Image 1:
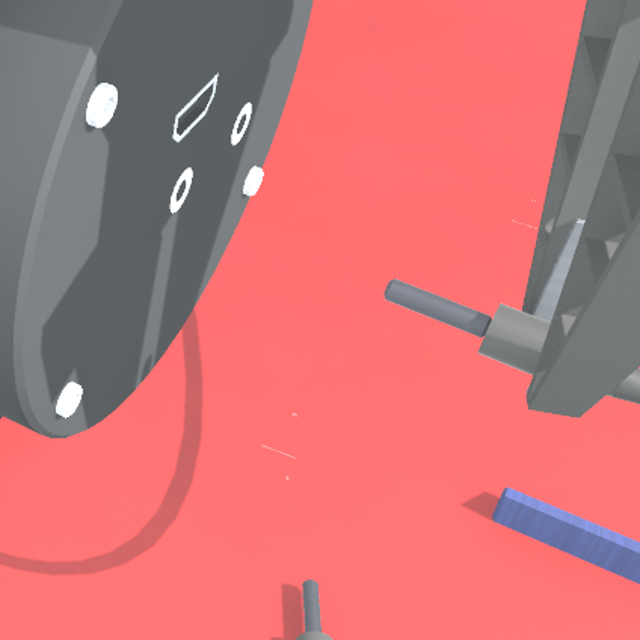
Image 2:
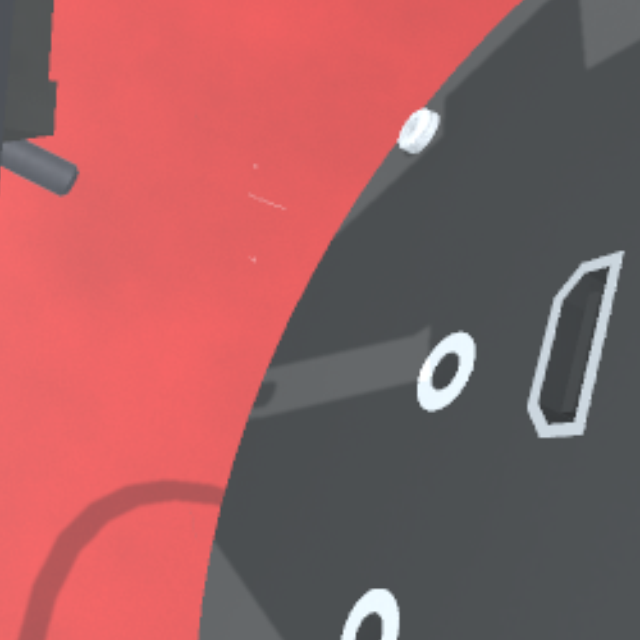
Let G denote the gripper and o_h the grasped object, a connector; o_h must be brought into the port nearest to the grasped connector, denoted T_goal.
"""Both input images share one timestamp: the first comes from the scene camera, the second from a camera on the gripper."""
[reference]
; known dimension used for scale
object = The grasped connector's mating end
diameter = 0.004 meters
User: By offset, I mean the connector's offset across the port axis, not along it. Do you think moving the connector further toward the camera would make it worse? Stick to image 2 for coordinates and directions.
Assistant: No
